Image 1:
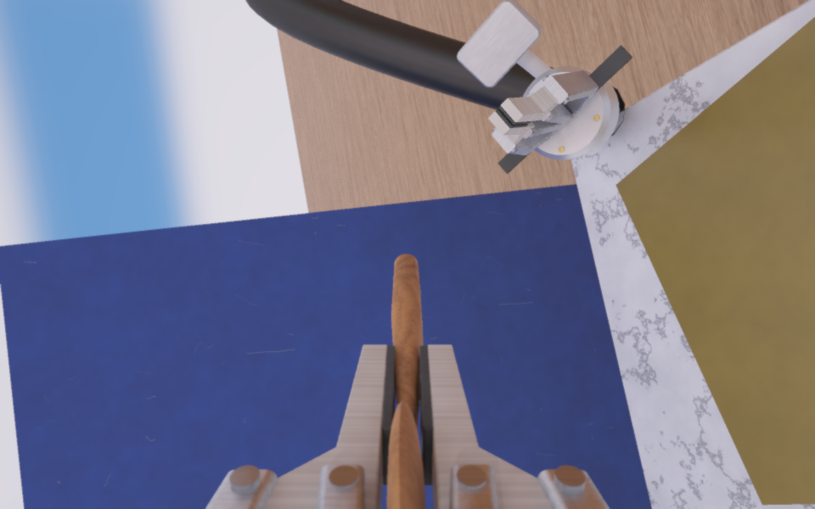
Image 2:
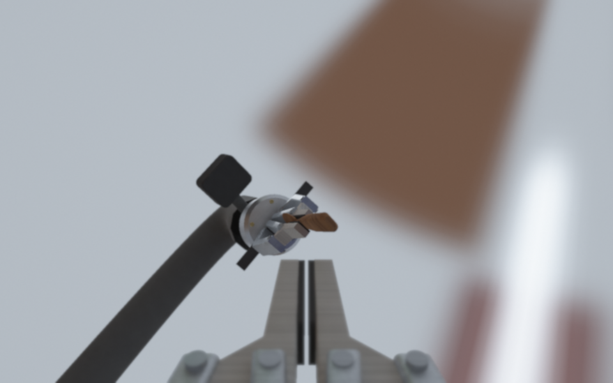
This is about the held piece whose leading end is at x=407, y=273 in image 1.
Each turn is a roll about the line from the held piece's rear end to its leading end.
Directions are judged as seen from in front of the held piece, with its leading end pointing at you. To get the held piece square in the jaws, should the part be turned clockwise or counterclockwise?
Counterclockwise
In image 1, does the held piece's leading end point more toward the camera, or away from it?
Away
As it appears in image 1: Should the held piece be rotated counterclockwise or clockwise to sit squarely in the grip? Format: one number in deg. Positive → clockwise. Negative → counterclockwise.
+5
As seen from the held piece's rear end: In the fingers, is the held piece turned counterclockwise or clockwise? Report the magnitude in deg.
Counterclockwise, 5 degrees
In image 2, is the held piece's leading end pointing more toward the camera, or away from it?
Toward
